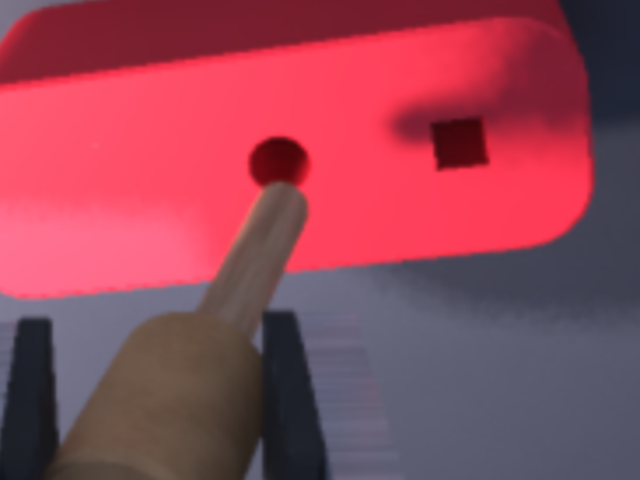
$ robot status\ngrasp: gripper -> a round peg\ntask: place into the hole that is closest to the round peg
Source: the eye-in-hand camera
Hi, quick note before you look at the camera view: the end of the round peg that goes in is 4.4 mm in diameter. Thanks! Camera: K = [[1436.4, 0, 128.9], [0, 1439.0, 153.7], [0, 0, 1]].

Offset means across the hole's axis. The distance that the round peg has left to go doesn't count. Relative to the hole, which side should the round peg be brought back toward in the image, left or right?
Left

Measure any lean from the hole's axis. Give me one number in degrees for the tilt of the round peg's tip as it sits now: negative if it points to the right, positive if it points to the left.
-9°

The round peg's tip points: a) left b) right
b

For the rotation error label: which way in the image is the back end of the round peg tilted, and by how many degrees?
Left, 9°

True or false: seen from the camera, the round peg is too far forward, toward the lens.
True
